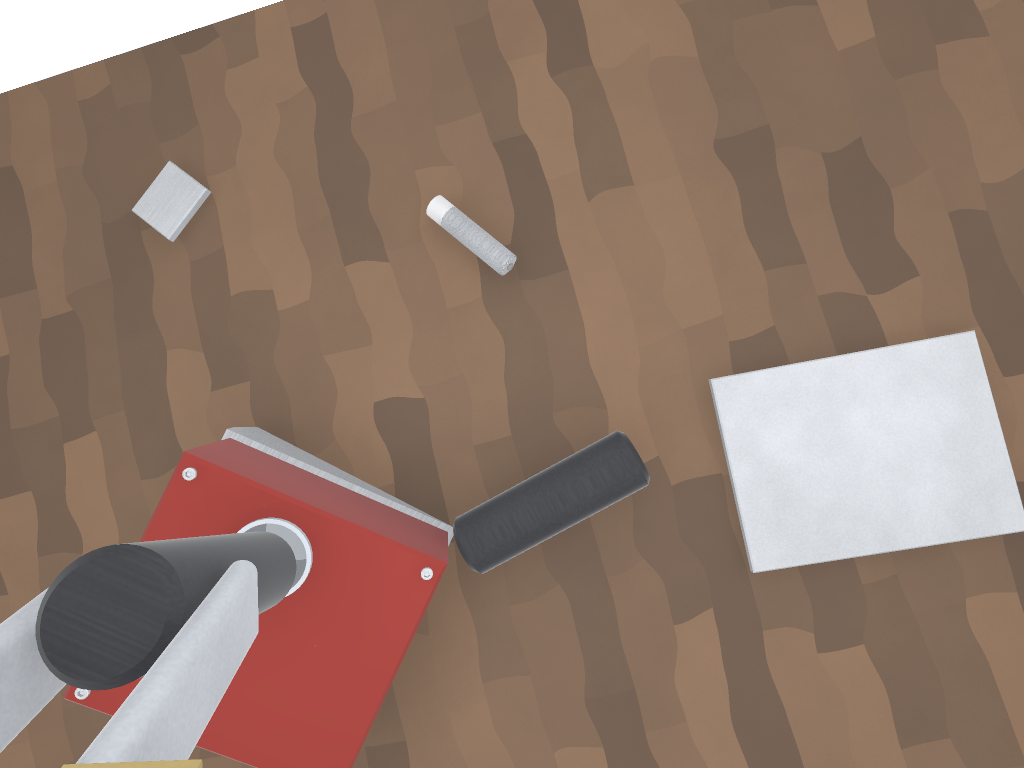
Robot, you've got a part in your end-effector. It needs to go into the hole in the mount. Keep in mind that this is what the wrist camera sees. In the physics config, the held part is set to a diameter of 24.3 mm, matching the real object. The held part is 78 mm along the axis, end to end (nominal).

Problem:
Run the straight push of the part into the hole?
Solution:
Not yet. Tilt the part's rear end 15 deg down in the image, pivoting on its leading end. Then slide it straight in.

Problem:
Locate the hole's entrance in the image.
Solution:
(268, 560)

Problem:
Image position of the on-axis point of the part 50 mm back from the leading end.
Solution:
(181, 593)

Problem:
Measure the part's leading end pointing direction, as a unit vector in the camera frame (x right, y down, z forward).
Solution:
[-0.12, 0.24, 0.96]

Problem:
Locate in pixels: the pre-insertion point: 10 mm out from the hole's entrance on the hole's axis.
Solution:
(257, 571)

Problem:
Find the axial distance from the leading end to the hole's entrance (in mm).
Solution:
9.9 mm

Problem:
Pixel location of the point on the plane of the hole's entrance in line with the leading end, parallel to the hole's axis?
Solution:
(268, 559)
